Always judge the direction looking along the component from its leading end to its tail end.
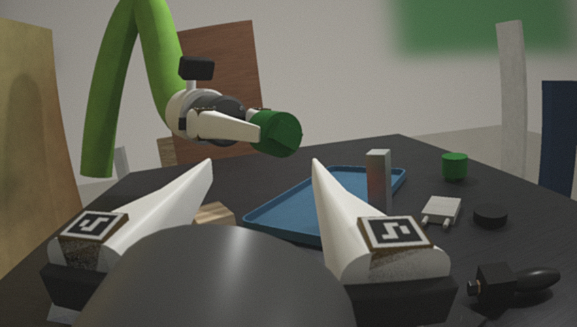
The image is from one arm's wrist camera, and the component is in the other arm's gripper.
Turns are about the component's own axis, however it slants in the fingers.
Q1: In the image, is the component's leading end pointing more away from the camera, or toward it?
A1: Toward
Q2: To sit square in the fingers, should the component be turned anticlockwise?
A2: Yes
